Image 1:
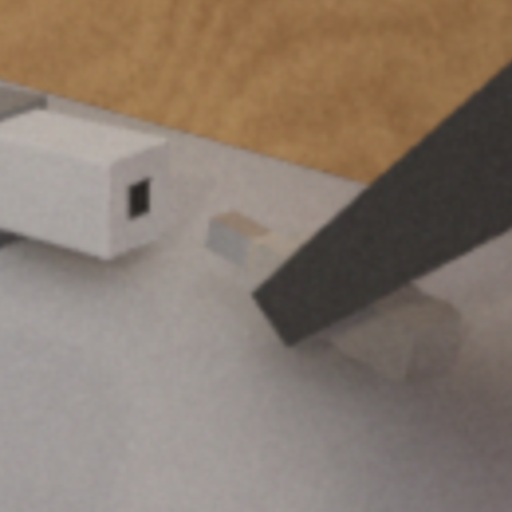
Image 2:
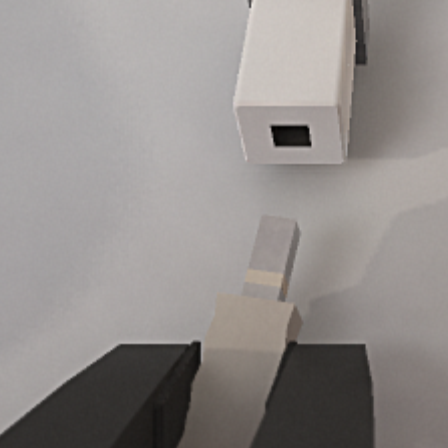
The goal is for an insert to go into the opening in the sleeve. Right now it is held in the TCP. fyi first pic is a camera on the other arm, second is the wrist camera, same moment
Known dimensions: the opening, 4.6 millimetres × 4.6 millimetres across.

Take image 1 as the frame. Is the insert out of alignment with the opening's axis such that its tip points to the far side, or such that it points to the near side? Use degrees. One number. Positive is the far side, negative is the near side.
3.7
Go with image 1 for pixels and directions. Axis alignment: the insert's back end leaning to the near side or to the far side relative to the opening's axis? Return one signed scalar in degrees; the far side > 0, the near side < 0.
-3.7
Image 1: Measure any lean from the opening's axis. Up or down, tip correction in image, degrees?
Down 12.7°
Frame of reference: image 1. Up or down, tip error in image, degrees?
Up 12.7°
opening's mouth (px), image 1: [139, 199]
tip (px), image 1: [218, 228]
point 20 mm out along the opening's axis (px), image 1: [285, 236]
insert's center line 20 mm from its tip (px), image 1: [356, 305]
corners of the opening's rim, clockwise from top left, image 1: [127, 185], [150, 176], [150, 212], [127, 221]
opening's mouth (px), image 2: [291, 136]
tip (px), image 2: [281, 223]
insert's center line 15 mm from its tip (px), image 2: [248, 360]
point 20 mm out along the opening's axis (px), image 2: [271, 291]
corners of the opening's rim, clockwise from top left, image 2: [270, 124], [308, 124], [311, 147], [274, 147]
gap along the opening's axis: 11.2 mm
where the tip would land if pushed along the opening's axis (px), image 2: [292, 141]
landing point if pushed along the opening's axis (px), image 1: [139, 207]
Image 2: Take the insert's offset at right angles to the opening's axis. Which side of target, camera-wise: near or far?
Far.
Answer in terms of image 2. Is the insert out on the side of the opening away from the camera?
Yes
